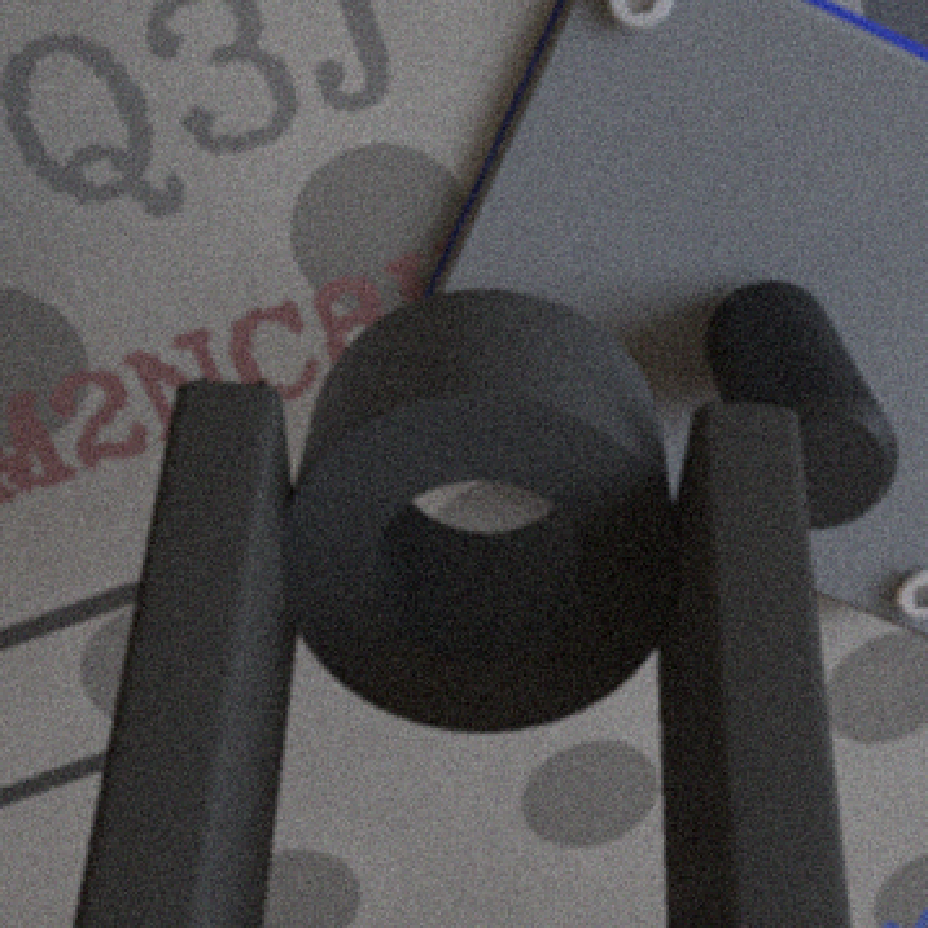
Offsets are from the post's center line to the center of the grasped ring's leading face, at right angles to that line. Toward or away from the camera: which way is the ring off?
Toward the camera
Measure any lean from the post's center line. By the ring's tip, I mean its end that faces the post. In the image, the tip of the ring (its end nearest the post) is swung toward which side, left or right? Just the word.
right
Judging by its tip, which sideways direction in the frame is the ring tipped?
Right
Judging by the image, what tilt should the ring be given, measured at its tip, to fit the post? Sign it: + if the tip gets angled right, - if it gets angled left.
-2.7°
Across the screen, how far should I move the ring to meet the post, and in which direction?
25.3 mm to the right
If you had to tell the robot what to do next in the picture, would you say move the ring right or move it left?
I'd say move it right.
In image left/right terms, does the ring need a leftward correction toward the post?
No
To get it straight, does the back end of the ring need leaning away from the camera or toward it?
Toward the camera
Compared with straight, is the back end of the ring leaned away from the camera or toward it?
Away from the camera
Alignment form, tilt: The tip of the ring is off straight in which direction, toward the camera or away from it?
The tip is off straight by 2.2° toward the camera.
